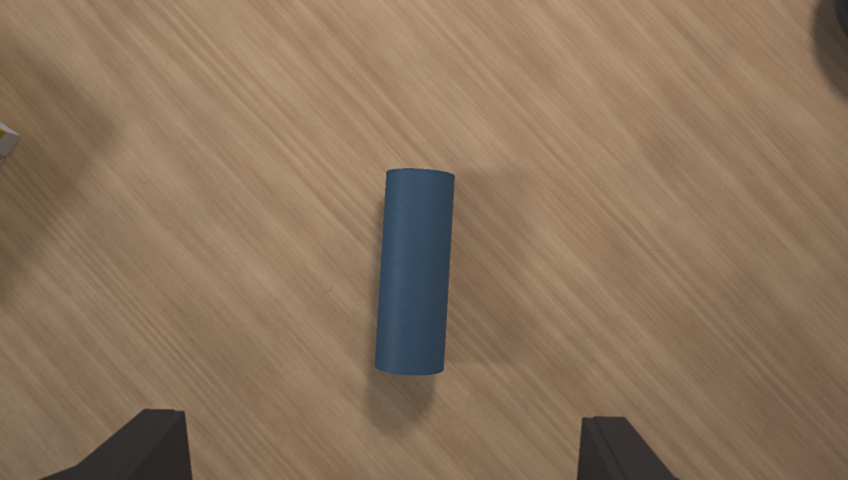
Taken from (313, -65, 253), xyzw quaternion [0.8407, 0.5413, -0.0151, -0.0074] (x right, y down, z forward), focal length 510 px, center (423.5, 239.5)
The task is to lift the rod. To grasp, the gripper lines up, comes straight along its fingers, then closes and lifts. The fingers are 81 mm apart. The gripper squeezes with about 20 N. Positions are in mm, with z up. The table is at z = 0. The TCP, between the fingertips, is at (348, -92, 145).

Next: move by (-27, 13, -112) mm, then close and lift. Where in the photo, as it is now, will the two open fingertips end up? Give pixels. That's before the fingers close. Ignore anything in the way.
(316, 284) and (504, 286)

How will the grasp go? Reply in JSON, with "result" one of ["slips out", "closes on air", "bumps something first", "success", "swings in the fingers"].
{"result": "slips out"}
